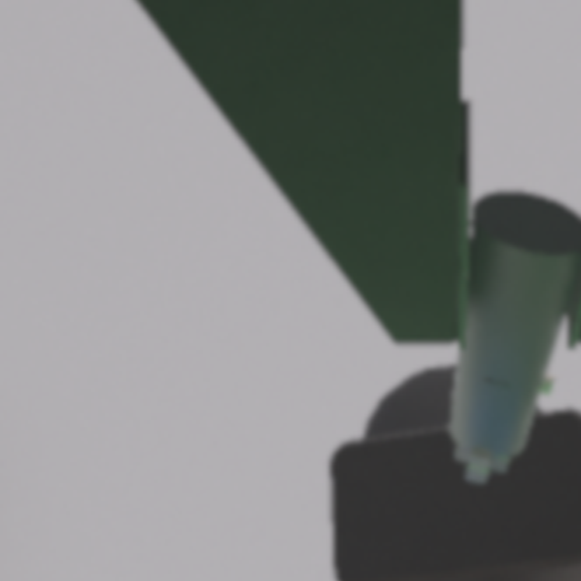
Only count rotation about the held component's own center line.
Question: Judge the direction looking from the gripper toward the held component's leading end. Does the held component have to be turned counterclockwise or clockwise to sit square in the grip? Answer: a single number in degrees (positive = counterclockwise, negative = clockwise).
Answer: 16
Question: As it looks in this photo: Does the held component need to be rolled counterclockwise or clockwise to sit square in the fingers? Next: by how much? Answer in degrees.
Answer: 16° counterclockwise
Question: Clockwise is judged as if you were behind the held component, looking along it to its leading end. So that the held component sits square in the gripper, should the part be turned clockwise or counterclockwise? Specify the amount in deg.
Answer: 16° counterclockwise
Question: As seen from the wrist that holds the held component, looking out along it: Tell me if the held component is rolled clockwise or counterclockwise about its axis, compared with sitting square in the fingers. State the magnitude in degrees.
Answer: 16° clockwise
